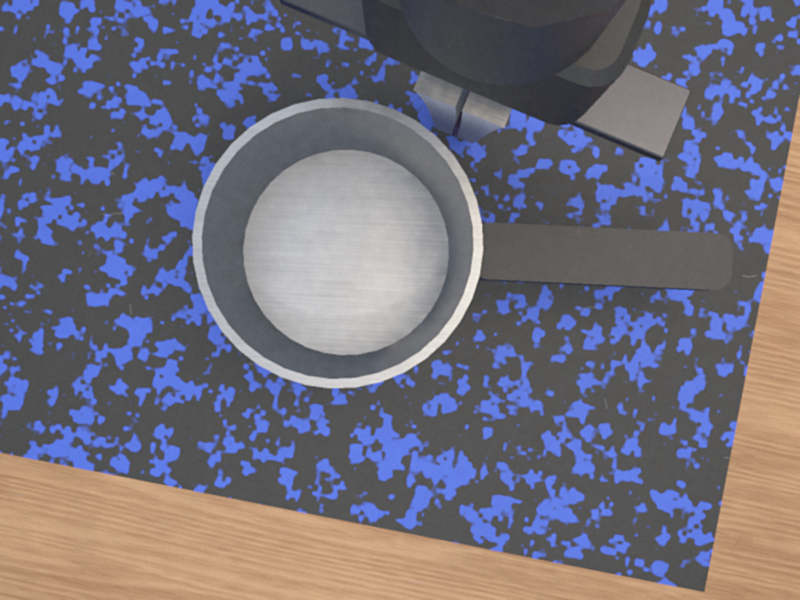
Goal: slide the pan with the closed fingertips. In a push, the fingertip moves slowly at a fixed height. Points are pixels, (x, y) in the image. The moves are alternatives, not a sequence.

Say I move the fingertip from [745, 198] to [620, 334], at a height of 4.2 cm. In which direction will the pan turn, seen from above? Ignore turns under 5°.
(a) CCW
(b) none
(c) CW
c

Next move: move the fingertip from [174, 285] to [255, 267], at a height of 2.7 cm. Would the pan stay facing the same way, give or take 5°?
Yes

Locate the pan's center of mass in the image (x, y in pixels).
[360, 249]
